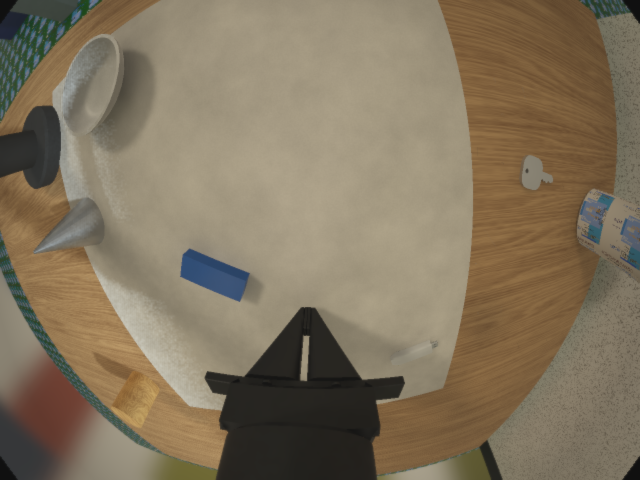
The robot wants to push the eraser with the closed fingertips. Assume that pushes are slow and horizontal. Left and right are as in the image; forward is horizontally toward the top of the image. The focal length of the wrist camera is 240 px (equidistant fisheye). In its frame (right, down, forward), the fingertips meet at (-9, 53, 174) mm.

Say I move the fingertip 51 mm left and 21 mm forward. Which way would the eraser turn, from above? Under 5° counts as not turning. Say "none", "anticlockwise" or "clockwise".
none

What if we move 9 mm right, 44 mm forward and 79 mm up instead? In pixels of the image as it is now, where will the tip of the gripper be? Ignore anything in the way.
(319, 351)

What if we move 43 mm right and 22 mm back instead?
(361, 330)
